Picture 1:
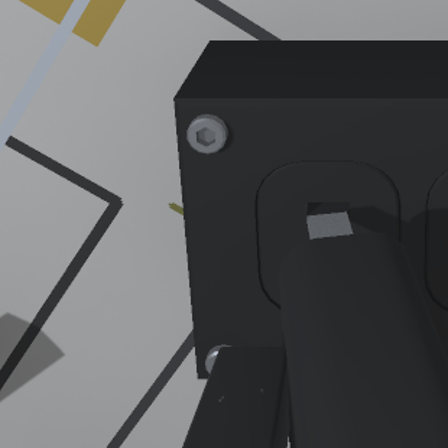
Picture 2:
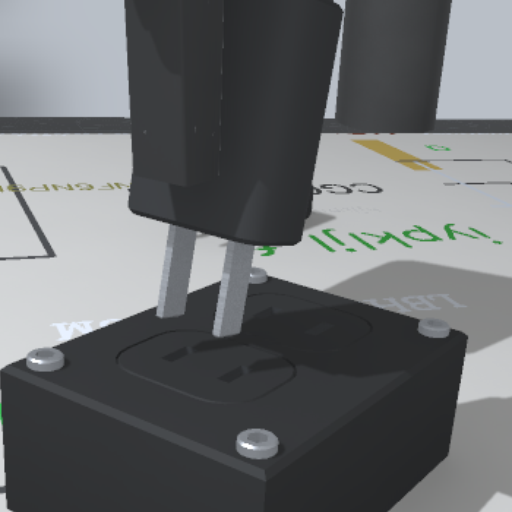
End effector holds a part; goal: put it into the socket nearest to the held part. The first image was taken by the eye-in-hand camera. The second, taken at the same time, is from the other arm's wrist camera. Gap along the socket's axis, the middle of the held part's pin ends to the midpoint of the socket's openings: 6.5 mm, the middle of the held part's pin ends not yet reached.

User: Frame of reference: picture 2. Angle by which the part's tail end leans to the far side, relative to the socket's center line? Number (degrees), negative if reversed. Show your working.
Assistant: If it were straight, the part would be seen about 68° from end-on
It's seen about 77° from end-on
Its tail end leans 77 - 68 = 9° to the far side, so its leading end points to the near side
=> 9
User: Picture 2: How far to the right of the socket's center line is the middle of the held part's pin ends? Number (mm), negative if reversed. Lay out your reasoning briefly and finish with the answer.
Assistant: Leading end at (197, 325), socket at (206, 363)
Gap along the axis ≈ 6.5 mm
Pushed straight in, it lands at (196, 359)
Its miss has a component of 10.7 px left
Scale that way ≈ 5.55 px/mm
Offset = 10.7 / 5.55 = 1.9 mm
=> -1.9
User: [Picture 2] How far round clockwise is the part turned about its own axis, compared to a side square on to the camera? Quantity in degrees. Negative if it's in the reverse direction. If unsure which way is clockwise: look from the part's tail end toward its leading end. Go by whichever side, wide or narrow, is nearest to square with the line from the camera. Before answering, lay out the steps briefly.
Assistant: Across its leading end, its midline runs from (166, 315) to (229, 336)
Square to the camera, that would run from (157, 319) to (236, 332)
So it's rolled about 35° clockwise
=> 35
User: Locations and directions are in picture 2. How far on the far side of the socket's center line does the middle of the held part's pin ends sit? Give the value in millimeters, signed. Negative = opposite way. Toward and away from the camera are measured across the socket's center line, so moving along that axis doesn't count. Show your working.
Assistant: Picture 2: leading end at (197, 325), socket at (206, 363)
Picture 1: leading end at (327, 251), socket at (328, 241)
Let g be the gap along the axis, d the offset away from picture 2's camera, and s the offset to the right in picture 2
s ≈ -1.9 mm
In picture 2 it looks 6.7 mm out along the axis: 0.91 g + 0.42 d = 6.7
In picture 1 it looks 1.5 mm out along the axis: 0.56 g - 0.57 d + 0.61 s = 1.5
Solving: g = 6.5 mm, d = 1.8 mm
=> 1.8
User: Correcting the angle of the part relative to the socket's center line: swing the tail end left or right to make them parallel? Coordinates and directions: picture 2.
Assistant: left
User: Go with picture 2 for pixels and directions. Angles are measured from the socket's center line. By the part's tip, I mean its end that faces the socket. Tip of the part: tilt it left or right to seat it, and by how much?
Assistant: Right by 6°
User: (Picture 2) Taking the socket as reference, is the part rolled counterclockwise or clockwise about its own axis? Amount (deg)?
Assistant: 0°
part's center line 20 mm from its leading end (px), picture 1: (346, 336)
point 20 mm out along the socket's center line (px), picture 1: (320, 321)
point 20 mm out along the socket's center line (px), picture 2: (211, 257)
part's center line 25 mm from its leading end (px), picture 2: (219, 186)
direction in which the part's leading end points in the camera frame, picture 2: [-0.18, 0.95, 0.25]
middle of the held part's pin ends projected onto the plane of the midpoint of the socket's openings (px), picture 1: (329, 228)
